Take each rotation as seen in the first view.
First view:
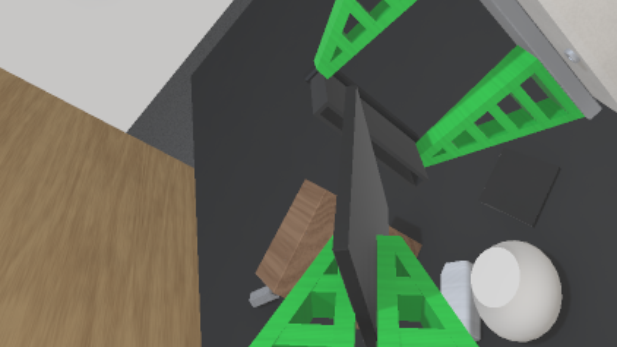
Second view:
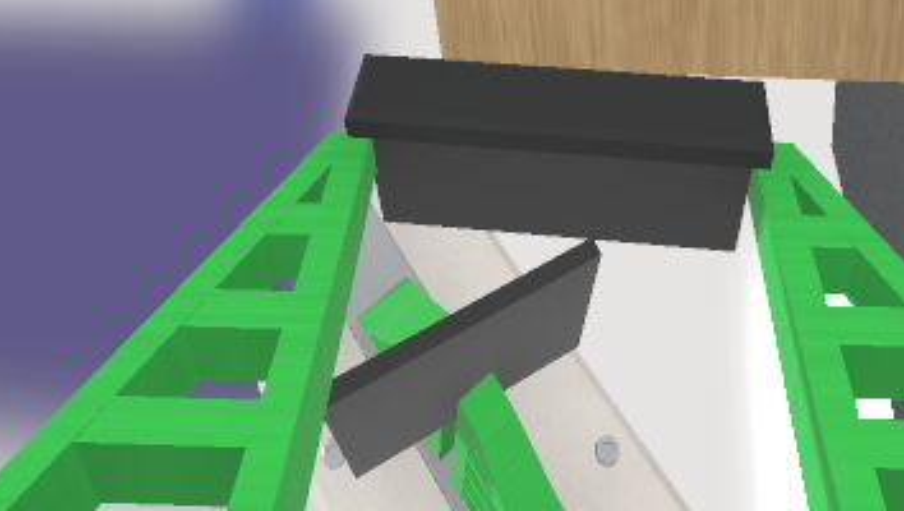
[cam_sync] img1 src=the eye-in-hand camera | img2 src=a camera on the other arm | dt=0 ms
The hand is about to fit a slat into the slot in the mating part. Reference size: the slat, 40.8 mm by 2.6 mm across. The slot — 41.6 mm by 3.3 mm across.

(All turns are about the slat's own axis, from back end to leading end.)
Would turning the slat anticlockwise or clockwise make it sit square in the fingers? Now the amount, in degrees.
clockwise, 12°
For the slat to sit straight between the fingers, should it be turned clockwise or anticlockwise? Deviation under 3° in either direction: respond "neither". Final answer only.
clockwise
